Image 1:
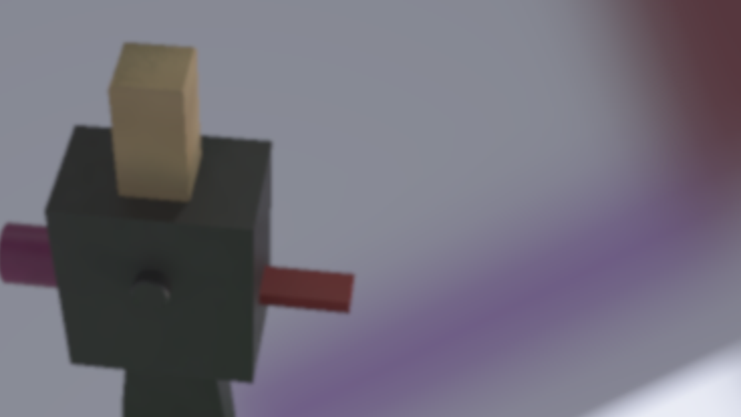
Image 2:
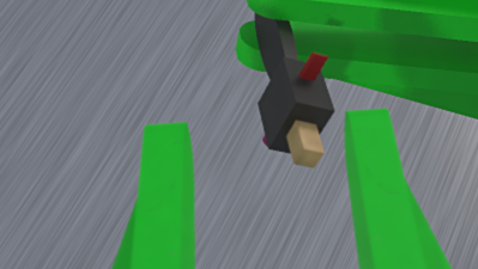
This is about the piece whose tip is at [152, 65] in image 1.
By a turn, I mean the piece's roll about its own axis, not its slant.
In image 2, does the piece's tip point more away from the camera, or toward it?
toward
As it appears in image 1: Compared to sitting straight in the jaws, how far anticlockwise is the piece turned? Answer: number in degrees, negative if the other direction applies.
-13
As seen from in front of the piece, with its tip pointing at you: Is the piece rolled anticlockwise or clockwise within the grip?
clockwise
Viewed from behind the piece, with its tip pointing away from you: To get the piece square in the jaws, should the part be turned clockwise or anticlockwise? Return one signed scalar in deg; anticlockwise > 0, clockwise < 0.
-13
